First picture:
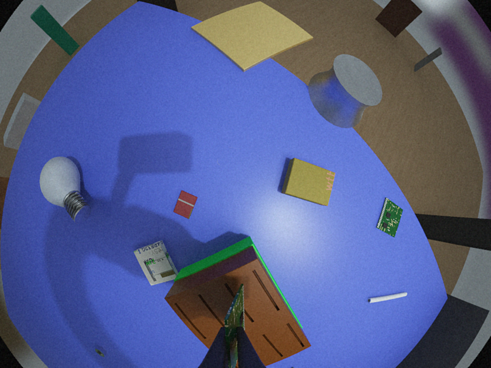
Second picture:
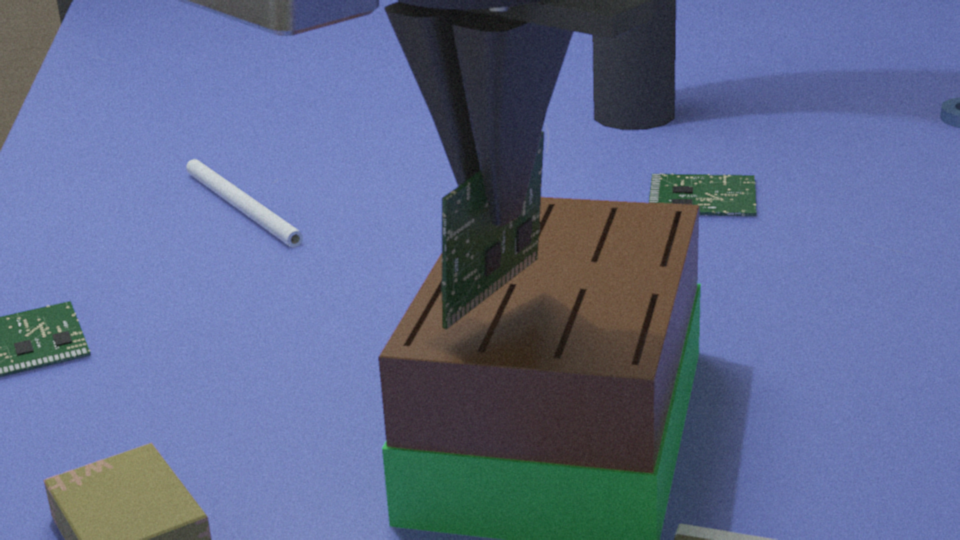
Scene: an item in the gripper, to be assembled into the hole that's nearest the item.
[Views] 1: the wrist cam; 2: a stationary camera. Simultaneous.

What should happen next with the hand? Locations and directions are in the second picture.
Tilt the item's back end 3° left and 14° away from the camera, pivoting on its leading end. Twist it 27° counterclockwise, as seen from its back end. Move the item 1.6 mm right and 0.8 mm towards the camera. Then push it straight in.
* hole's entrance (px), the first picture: (240, 304)
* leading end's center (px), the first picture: (243, 309)
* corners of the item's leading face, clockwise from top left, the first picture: (241, 283), (243, 283), (244, 332), (242, 332)
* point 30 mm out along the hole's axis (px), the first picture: (242, 331)
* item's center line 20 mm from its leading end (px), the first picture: (238, 325)
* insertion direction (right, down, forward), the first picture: [-0.07, 0.05, 1.00]
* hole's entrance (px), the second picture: (497, 316)
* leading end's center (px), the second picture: (491, 292)
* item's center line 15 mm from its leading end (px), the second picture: (492, 252)
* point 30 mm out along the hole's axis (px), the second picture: (493, 222)
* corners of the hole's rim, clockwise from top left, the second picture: (510, 283), (516, 284), (484, 352), (476, 352)
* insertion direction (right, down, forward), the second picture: [0.05, 0.89, 0.45]
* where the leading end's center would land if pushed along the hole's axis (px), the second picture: (492, 315)
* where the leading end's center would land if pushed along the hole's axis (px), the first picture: (242, 304)
